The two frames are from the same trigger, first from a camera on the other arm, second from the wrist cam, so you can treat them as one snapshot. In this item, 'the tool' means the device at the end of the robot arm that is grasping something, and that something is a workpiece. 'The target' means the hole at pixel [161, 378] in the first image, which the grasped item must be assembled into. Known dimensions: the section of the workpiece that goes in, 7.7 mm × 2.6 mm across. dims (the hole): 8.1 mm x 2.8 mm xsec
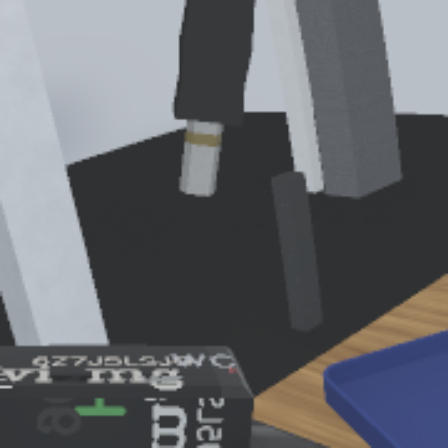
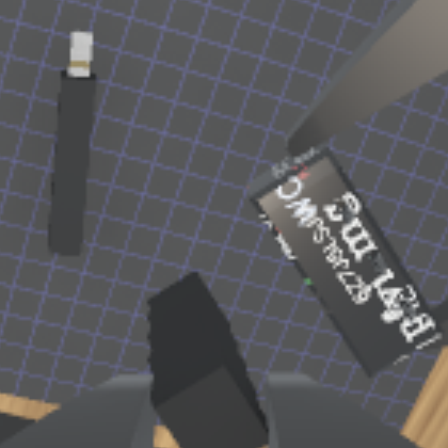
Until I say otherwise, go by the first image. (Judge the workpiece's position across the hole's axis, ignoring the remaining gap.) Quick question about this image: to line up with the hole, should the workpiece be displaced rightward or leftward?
It should be displaced leftward.
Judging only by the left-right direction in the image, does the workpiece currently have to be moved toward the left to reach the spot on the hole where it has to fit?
Yes
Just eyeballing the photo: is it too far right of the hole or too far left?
It's too far right.
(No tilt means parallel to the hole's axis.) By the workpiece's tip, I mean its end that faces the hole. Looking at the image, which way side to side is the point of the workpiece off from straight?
Left
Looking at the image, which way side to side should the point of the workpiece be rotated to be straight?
Right
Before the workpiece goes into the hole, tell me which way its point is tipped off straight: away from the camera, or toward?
Away
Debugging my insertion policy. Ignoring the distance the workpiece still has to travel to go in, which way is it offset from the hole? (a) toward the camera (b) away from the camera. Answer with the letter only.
b
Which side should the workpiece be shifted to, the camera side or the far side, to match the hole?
The camera side, 41.6 mm.
